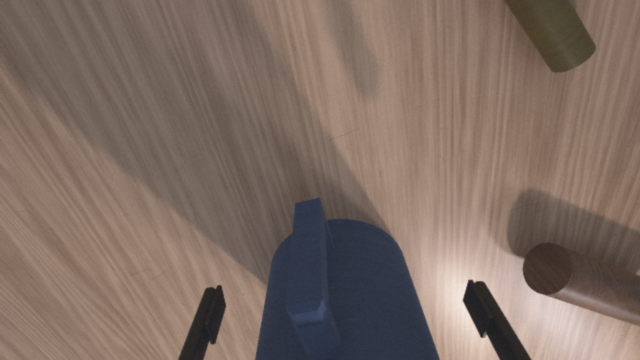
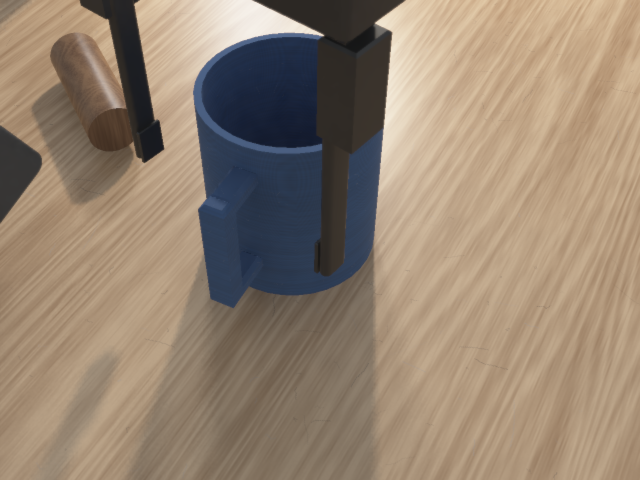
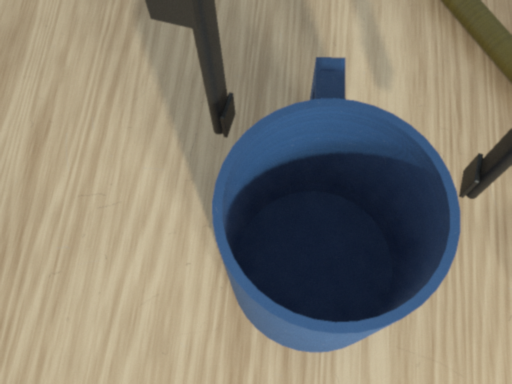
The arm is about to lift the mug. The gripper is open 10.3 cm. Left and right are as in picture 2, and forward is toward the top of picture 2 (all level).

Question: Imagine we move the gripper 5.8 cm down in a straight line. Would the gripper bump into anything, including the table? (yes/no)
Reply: yes
